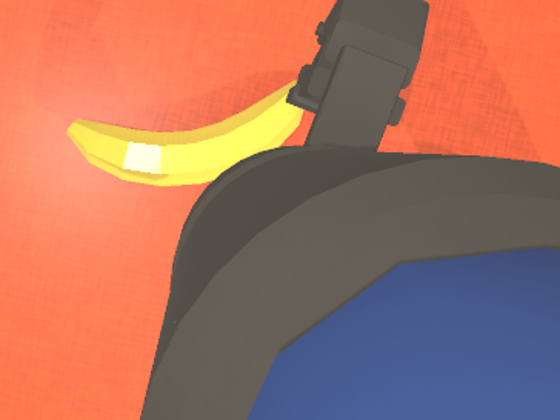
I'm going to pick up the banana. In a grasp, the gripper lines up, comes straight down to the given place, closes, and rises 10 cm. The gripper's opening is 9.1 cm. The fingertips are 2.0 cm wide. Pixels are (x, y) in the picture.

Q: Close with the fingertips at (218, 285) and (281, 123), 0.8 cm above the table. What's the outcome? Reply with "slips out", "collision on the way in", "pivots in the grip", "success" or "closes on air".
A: collision on the way in
